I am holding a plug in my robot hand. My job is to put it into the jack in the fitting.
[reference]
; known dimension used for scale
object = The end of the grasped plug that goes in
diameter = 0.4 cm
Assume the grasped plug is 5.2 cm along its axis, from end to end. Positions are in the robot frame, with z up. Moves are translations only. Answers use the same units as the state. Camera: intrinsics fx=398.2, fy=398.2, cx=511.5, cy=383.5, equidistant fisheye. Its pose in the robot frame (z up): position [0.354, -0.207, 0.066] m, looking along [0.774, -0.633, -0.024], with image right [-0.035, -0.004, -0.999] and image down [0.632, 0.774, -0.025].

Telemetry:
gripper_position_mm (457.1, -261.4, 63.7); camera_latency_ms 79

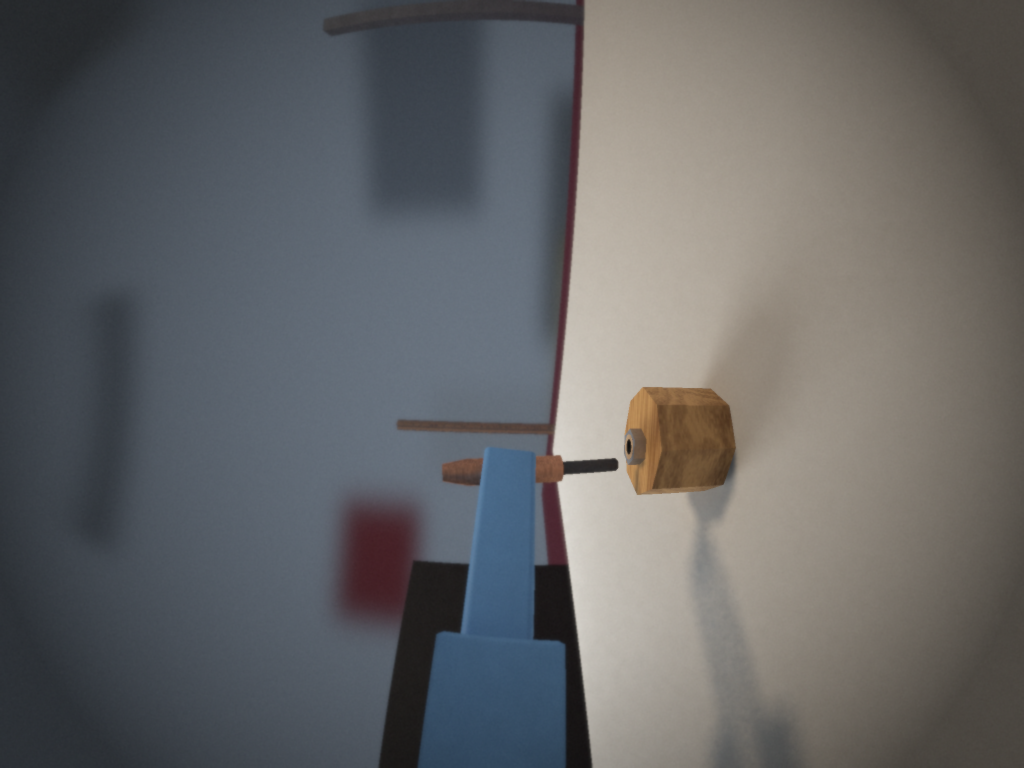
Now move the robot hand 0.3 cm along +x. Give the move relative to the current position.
(3.0, 0.0, 0.0)

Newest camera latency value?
79 ms
